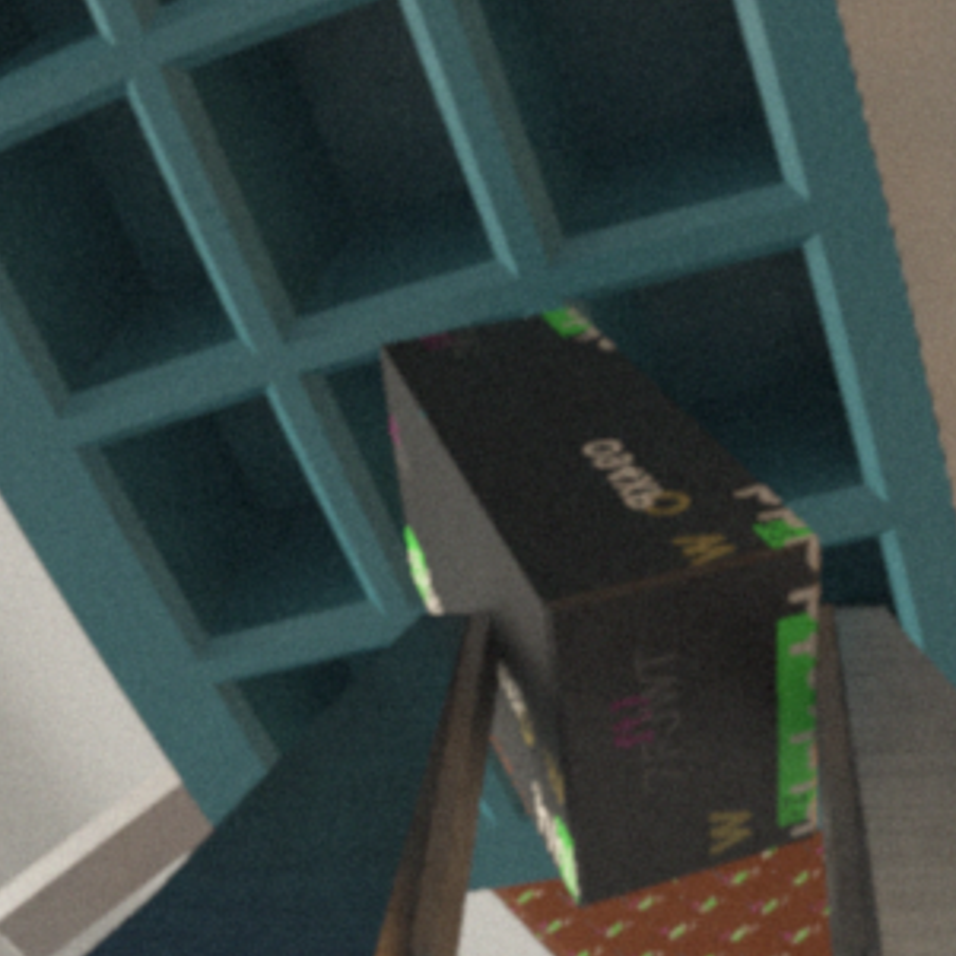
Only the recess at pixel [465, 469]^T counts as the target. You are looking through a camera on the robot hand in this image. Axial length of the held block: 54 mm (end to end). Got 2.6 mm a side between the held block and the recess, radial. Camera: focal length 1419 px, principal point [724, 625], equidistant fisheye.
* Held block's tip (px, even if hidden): [489, 445]
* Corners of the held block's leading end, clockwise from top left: [384, 346], [566, 311], [584, 535], [417, 574]
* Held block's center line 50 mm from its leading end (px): [672, 703]
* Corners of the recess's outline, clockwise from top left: [319, 383], [518, 326], [606, 552], [420, 596]
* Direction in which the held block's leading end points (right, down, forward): [-0.40, -0.47, 0.79]
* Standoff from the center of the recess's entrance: 17 mm
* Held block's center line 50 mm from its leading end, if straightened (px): [399, 797]
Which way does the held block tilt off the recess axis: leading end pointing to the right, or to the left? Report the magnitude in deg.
Left, 20°
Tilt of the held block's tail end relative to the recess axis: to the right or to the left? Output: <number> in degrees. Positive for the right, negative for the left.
20
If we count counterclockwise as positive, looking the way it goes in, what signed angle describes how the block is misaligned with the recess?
-15°
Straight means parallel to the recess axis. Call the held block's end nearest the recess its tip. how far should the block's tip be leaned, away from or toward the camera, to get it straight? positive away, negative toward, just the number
-14°
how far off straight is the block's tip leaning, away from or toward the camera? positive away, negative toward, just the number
+14°
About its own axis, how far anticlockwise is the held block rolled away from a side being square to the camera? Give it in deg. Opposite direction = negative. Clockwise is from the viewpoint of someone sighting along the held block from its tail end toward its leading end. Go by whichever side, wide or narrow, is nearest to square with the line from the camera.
-26
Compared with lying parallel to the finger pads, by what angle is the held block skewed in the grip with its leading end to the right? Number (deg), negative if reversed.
-23
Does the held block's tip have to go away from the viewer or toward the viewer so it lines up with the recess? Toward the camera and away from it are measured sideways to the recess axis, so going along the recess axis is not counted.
Away
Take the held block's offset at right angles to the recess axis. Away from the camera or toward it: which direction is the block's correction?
Away from the camera.
